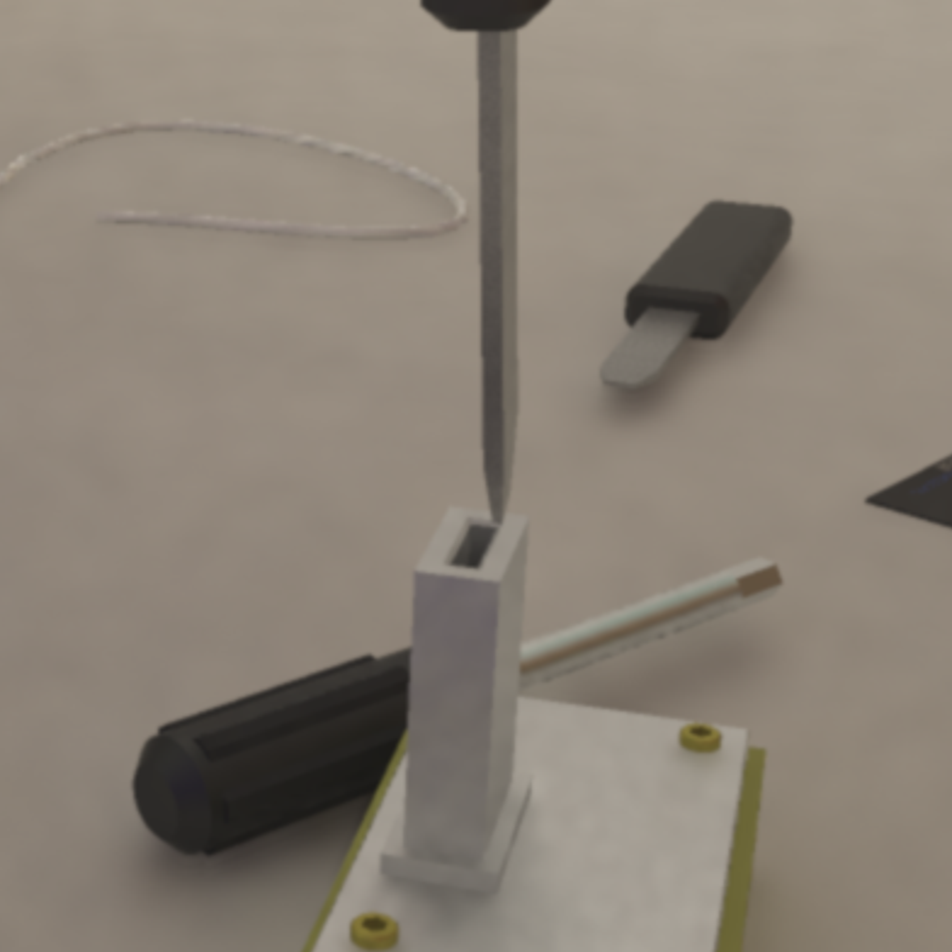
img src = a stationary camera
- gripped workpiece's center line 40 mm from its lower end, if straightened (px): (524, 118)
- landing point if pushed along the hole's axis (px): (498, 563)
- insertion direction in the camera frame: [0.01, 0.93, 0.37]
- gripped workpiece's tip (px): (501, 508)
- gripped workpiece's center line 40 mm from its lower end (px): (498, 134)

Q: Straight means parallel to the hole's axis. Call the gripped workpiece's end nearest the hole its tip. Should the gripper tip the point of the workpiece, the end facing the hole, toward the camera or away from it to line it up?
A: Toward the camera

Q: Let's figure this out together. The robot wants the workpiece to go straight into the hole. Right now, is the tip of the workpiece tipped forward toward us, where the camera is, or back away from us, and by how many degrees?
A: Back away from us, 8.1 degrees.

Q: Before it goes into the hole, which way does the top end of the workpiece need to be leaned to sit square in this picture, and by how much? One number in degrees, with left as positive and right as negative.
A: -3.3°

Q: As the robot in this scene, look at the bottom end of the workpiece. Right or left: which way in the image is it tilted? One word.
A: right

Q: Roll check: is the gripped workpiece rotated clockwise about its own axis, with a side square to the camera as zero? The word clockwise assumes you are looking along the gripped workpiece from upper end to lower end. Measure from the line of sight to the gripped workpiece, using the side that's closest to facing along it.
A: yes
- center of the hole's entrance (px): (473, 542)

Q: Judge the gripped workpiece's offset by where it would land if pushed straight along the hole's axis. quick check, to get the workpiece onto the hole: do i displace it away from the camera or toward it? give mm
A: away from the camera, 5.1 mm
